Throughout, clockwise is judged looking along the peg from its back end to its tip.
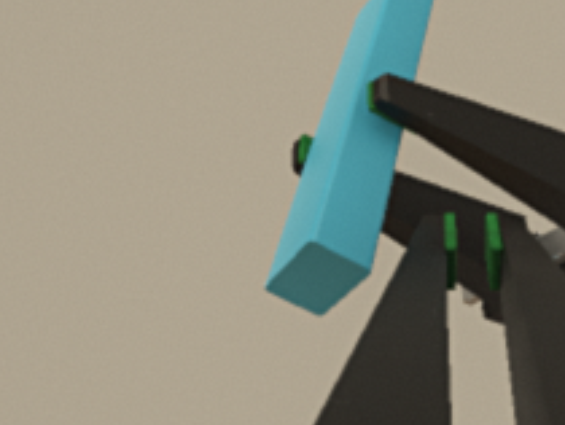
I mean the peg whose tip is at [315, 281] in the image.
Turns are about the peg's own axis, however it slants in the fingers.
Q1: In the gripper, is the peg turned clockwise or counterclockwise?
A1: Clockwise

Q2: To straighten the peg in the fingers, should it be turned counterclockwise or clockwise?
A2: Counterclockwise
